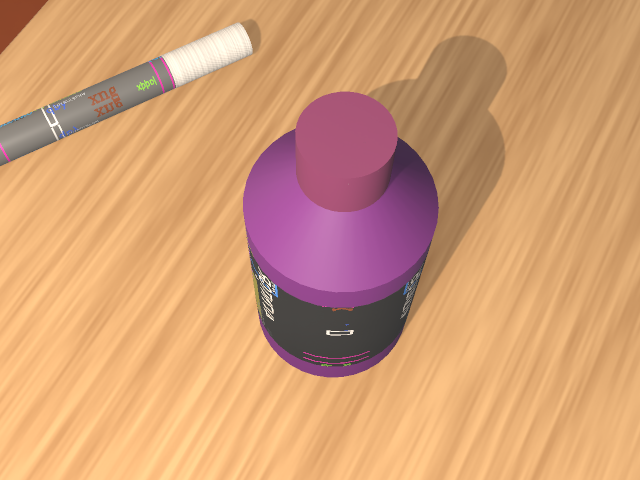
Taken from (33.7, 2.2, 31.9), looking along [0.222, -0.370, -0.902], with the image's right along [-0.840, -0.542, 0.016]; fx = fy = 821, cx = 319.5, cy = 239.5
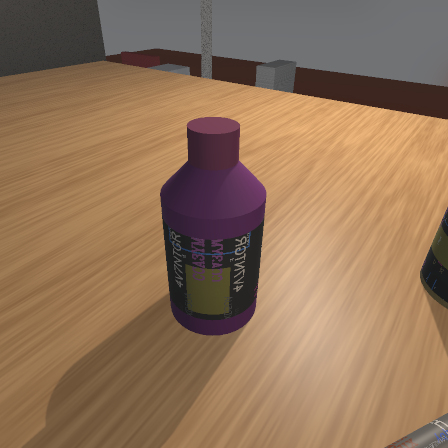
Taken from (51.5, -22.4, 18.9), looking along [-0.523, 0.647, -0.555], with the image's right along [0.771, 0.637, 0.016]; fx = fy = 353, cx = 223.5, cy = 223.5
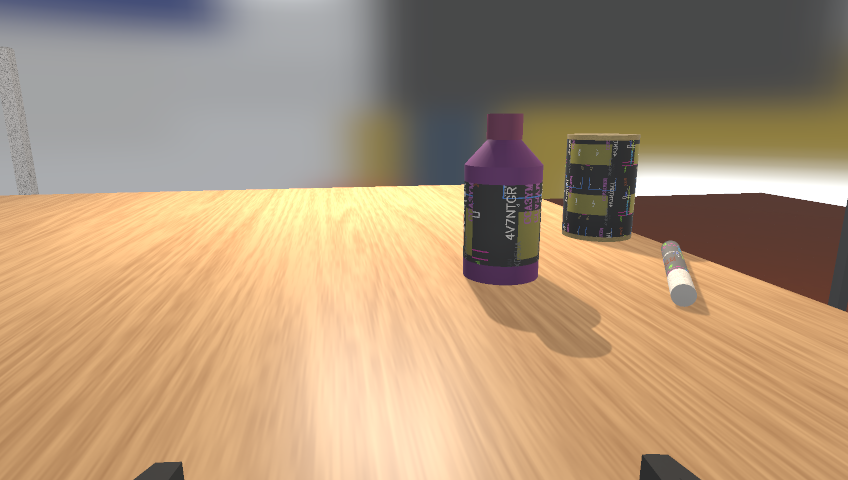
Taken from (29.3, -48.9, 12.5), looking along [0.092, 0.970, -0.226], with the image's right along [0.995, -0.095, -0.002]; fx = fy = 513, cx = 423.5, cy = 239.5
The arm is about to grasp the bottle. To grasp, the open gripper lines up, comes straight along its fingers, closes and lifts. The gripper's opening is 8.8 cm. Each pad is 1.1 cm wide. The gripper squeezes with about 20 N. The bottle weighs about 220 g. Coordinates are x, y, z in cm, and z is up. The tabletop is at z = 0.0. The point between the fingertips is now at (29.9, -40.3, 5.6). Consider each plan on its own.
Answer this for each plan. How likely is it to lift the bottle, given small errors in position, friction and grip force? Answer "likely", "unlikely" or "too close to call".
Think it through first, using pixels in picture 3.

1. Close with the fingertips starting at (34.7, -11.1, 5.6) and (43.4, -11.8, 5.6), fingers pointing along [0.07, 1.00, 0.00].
Open fingertips: (447, 213) and (563, 213)
Their height above the table: 5.6 cm
Way in: clear.
The fingers overlap it by 0.3 cm from their tips.
They only catch its edge, so the first finger pushes it aside.
Answer: unlikely

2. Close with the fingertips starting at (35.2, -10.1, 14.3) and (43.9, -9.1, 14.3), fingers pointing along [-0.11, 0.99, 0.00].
Open fingertips: (452, 95) and (563, 96)
Their height above the table: 14.3 cm
Way in: clear.
Between the pads: nothing. They close 0.8 cm to the side of it.
Answer: unlikely

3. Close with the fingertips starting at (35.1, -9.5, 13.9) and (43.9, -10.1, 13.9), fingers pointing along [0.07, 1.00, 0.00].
Open fingertips: (451, 101) and (568, 101)
Their height above the table: 13.9 cm
Way in: clear.
Between the pads: nothing. They close 0.4 cm to the side of it.
Answer: unlikely

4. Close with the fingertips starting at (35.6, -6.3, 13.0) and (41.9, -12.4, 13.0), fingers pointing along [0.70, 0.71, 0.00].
Open fingertips: (450, 113) and (551, 111)
Their height above the table: 13.0 cm
Way in: clear.
The fingers overlap it by 0.4 cm from their tips.
They meet a corner or a slope.
That's too steep for friction to hold.
Answer: unlikely

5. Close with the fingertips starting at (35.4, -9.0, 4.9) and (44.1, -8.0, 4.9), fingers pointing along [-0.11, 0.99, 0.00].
Open fingertips: (451, 217) and (554, 213)
Their height above the table: 4.9 cm
Way in: clear.
The fingers overlap it by 3.2 cm from their tips.
Width at the pads: 6.1 cm
Once gripped, the pads press on it head-on.
Weight: about 220 g
Center of mass: (502, 210)
The pads can hold that.
Answer: likely
